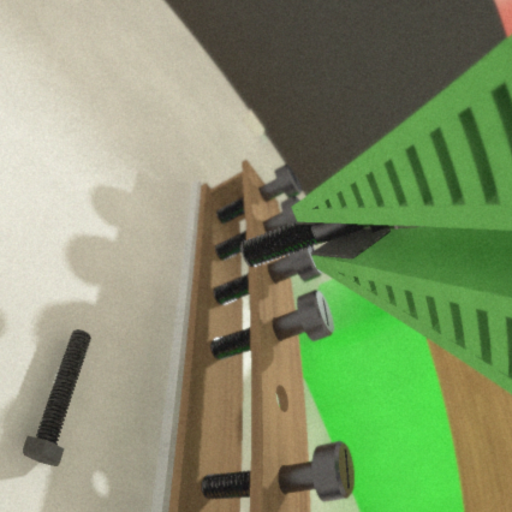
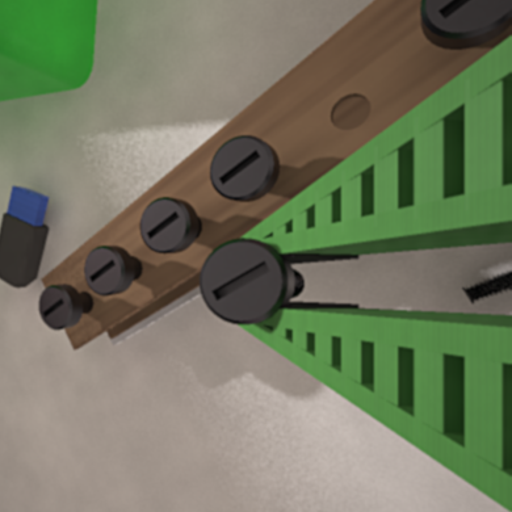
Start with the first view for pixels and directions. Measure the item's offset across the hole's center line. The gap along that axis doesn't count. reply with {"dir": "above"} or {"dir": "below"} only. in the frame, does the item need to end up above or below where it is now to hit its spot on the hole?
{"dir": "below"}

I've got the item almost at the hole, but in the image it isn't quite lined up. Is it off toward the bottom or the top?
top

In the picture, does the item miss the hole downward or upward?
It misses upward in the picture.

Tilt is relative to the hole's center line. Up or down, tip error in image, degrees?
Up 5°
